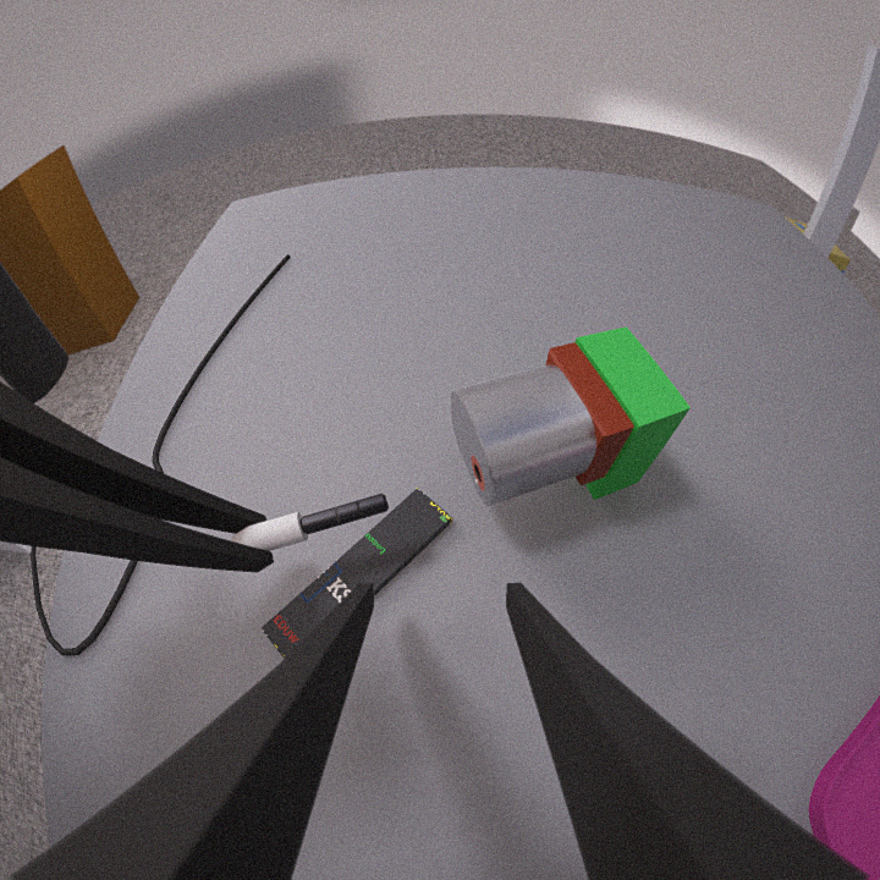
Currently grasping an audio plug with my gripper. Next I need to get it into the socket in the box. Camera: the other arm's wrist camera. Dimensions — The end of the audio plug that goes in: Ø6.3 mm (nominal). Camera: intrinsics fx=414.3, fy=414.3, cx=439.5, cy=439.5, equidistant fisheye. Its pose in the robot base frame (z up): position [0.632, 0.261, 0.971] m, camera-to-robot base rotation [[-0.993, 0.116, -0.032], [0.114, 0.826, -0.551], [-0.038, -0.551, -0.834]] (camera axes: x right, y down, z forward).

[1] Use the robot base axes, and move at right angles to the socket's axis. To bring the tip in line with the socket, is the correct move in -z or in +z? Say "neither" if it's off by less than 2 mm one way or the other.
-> neither

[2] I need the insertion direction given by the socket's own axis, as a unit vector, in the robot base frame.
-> [-0.98, -0.20, 0.00]

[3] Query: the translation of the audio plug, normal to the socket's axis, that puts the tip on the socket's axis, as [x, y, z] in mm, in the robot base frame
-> [0.0, -0.1, 0.1]

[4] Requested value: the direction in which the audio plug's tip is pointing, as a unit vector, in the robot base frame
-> [-0.98, -0.21, 0.00]

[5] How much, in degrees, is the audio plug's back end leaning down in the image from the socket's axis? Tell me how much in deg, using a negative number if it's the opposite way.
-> 0

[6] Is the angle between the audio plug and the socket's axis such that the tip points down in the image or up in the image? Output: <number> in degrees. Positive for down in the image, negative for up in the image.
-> 0
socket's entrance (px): [477, 473]
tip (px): [387, 501]
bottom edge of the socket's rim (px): [480, 482]
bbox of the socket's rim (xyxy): [474, 463, 481, 482]
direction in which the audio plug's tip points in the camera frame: [0.95, -0.28, 0.14]
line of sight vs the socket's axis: 78°
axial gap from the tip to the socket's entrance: 32 mm
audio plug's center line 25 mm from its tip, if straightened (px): [316, 522]
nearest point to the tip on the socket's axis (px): [387, 501]
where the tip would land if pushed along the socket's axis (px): [478, 473]
